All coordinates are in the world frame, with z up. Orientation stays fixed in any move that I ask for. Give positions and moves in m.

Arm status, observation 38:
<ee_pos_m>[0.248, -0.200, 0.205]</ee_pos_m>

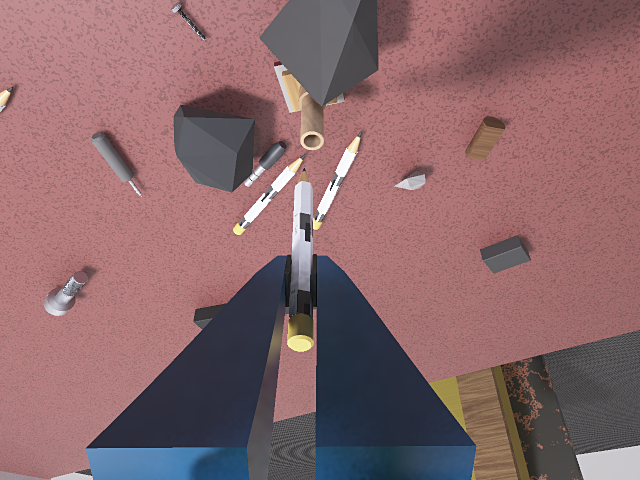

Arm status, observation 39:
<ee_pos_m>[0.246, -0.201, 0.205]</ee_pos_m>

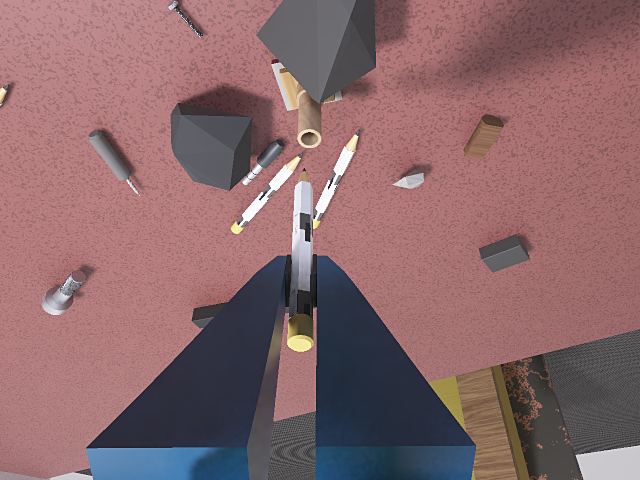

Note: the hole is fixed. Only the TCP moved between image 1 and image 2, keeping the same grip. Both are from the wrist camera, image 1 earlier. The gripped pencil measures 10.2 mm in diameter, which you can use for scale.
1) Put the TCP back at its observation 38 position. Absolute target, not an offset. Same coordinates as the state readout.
[0.248, -0.200, 0.205]

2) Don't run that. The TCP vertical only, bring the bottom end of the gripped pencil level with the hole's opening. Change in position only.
[0.000, 0.000, -0.036]
